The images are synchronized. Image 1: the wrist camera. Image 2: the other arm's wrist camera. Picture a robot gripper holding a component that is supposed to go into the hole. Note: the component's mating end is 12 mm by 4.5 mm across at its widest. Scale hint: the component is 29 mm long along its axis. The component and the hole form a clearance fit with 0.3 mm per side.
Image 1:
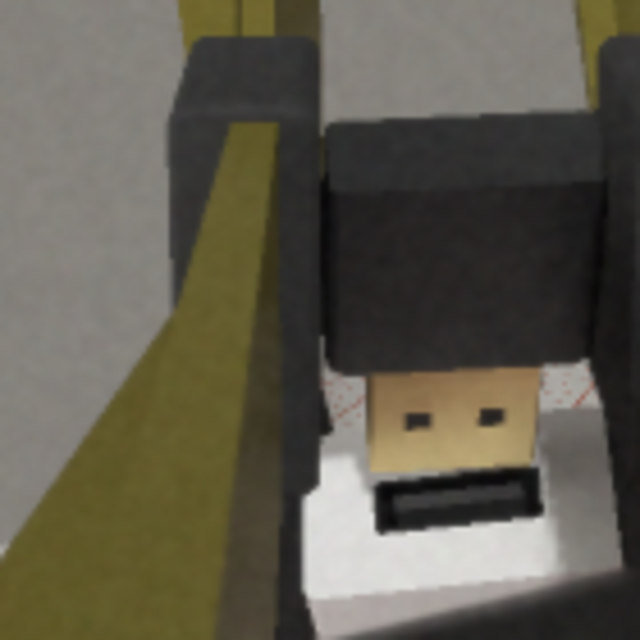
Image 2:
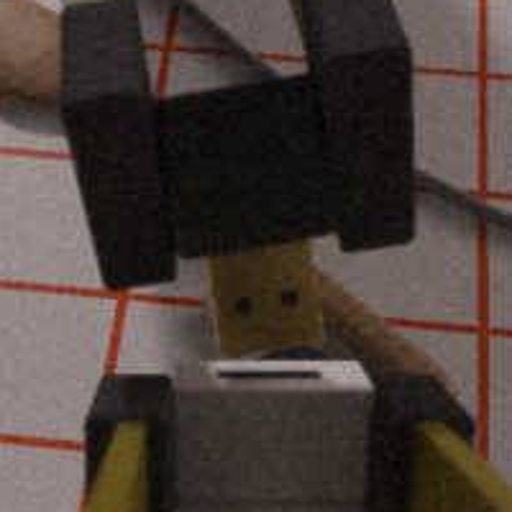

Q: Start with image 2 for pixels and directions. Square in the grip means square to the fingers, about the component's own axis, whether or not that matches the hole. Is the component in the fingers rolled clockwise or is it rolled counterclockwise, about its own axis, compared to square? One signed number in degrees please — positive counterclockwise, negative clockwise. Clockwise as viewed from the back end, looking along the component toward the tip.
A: 4

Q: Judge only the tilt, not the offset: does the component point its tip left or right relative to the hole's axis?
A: Right

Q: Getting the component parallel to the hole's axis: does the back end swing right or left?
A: Right

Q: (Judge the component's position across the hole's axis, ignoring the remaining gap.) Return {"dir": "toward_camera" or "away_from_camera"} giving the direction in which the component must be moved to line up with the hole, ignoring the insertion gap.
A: {"dir": "away_from_camera"}

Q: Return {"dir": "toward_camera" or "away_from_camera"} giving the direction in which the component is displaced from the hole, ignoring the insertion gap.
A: {"dir": "toward_camera"}
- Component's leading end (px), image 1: (448, 447)
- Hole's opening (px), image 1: (457, 499)
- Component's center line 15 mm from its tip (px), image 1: (456, 305)
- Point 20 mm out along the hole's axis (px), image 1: (421, 318)
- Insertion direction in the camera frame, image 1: [0.15, 0.69, 0.70]
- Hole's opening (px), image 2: (268, 374)
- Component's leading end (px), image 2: (270, 346)
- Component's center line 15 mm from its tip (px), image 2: (252, 217)
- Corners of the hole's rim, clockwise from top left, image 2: (215, 369), (319, 369), (323, 379), (216, 379)
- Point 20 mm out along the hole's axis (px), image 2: (272, 202)
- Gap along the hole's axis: 4 mm
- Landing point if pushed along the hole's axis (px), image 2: (270, 378)
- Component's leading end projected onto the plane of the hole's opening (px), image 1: (455, 479)

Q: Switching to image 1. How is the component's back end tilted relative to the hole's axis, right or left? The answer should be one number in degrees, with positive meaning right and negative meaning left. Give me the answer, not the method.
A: 9

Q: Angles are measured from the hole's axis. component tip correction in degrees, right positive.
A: 9
